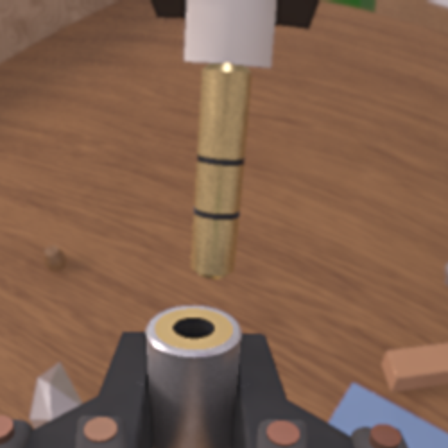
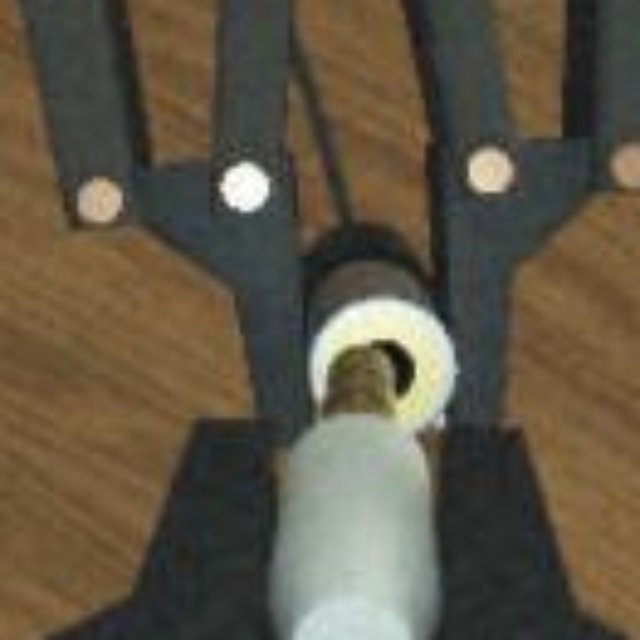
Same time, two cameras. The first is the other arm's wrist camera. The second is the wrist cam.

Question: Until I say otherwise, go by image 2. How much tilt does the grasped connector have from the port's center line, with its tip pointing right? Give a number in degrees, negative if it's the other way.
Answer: 2

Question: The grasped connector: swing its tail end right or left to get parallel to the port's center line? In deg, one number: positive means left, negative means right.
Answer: -2

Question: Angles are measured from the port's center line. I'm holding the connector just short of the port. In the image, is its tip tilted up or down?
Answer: Up

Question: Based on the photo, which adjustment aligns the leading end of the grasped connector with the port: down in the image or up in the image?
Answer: Down
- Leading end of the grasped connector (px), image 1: x=212, y=273
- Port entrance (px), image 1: x=193, y=327
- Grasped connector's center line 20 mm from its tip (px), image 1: x=222, y=136
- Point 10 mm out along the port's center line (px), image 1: x=194, y=271
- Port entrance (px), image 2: x=382, y=371
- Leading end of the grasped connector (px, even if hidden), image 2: x=359, y=373
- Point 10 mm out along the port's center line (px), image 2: x=387, y=392
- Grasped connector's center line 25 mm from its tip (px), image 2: x=357, y=460
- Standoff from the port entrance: 11 mm
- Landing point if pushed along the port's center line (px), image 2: x=356, y=352
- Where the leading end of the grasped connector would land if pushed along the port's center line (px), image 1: x=209, y=335
